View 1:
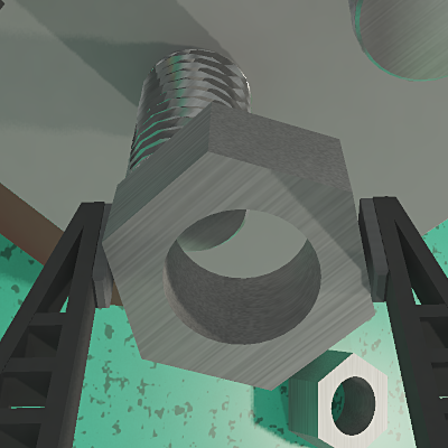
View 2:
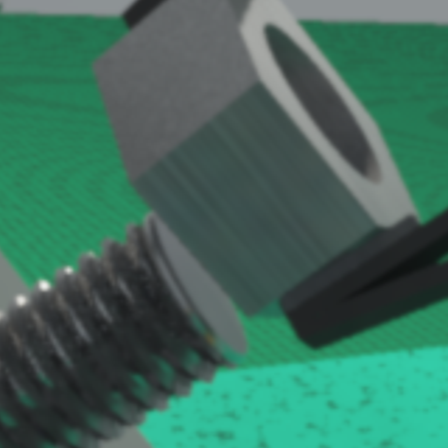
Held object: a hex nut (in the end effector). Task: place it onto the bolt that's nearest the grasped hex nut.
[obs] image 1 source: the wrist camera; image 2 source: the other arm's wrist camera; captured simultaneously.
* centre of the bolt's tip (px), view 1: x=186, y=204
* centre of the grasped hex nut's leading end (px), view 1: x=241, y=218
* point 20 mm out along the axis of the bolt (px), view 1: x=179, y=276
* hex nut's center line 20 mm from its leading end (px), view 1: x=241, y=278
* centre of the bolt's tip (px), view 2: x=202, y=284
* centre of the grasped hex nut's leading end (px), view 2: x=204, y=197
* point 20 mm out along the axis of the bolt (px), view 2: x=330, y=204
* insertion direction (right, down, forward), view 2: [-0.85, 0.49, 0.22]
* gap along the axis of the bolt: 5.7 mm
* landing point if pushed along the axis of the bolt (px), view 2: x=168, y=220
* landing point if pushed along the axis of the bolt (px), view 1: x=242, y=199
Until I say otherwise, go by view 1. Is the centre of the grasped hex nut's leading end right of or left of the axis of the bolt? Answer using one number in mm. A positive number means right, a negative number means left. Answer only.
9.9
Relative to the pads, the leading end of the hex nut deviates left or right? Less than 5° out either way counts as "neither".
neither
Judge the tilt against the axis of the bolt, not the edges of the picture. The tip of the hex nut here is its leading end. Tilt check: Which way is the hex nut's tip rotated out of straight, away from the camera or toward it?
The tip is rotated 9° away from the camera.
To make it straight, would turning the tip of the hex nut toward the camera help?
Yes
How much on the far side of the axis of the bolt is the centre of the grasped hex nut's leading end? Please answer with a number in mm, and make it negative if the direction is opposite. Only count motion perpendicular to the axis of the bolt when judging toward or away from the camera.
-1.9
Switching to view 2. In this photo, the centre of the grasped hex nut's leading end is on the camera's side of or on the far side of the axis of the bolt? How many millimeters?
far side, 3.5 mm
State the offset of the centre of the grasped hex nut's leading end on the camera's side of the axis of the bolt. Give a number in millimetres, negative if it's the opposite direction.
-3.5
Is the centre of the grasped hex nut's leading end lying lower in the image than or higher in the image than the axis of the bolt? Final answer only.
higher
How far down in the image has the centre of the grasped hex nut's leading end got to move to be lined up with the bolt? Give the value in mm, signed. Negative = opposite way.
9.5
